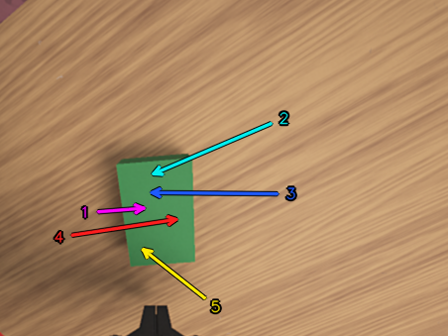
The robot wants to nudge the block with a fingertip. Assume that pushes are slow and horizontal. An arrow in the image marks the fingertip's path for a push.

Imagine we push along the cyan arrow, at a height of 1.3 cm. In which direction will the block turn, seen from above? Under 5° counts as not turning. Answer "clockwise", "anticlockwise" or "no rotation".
anticlockwise

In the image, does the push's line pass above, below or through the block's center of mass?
Above it

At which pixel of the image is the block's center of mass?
(158, 210)
